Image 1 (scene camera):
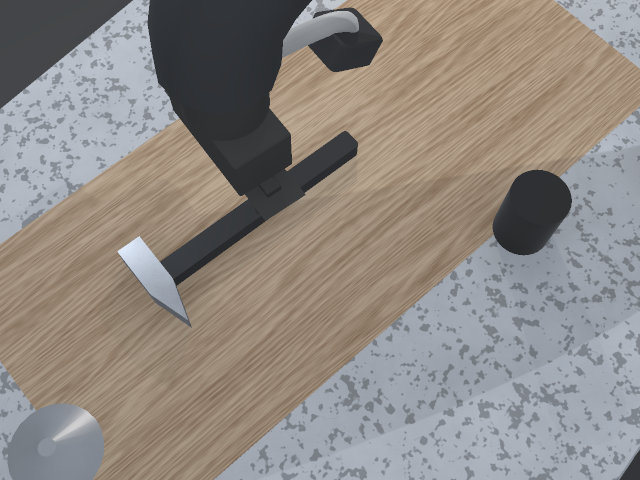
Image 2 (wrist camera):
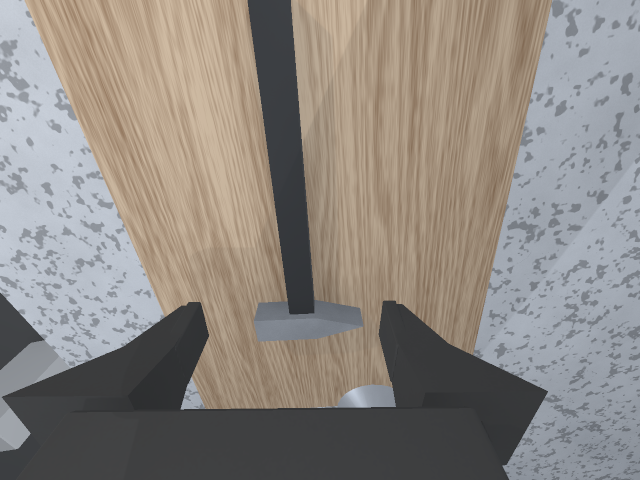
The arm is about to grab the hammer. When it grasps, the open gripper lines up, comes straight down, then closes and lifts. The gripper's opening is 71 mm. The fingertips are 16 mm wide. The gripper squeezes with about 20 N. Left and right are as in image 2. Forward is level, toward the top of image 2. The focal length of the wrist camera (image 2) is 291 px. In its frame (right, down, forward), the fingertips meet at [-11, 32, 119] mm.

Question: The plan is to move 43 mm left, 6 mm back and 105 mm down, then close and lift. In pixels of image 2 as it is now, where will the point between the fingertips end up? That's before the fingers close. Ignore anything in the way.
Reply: [244, 224]

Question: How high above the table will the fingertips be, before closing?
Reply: 8 mm

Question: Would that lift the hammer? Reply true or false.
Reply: false

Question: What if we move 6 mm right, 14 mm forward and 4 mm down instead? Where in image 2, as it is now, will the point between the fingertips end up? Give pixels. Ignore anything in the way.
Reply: [306, 284]

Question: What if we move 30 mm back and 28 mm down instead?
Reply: [299, 324]

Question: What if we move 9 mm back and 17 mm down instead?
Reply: [296, 307]

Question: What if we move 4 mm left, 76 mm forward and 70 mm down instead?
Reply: [288, 103]
